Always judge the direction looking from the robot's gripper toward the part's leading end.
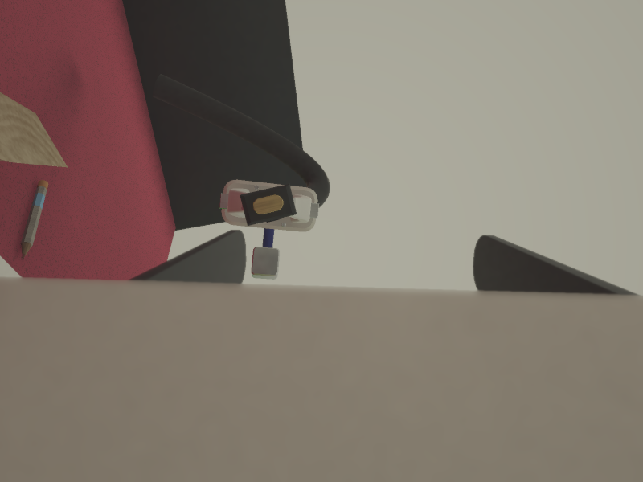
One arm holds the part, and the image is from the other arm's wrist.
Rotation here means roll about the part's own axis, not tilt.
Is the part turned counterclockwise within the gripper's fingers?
No
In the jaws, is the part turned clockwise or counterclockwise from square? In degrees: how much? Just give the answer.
19° clockwise
